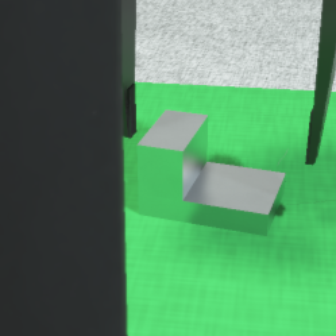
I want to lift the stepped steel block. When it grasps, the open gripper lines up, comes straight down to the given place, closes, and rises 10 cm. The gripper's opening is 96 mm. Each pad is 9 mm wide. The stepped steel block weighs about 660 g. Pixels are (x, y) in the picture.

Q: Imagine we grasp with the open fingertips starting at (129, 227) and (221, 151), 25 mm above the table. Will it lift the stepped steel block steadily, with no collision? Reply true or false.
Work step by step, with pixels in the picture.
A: Way in: clear.
The fingers overlap it by 18 mm from their tips.
They only catch its edge, so the first finger pushes it aside.
Answer: false
